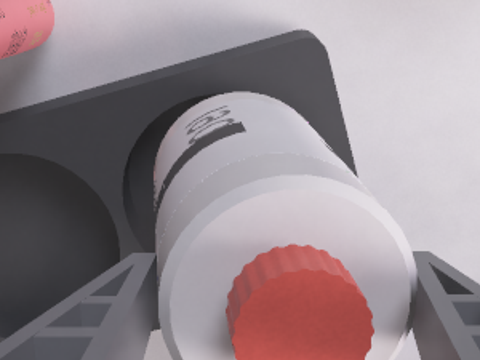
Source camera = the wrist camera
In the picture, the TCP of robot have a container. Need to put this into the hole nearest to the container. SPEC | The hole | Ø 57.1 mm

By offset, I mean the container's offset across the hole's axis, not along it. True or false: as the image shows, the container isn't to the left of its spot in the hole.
True

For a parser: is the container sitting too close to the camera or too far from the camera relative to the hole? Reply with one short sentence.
It is too close to the camera.

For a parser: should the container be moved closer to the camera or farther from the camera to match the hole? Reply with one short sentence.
It should be moved farther from the camera.

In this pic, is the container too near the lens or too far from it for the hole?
Too near

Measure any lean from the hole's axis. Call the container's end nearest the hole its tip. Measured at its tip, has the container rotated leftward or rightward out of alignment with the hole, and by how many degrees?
Leftward, 5°
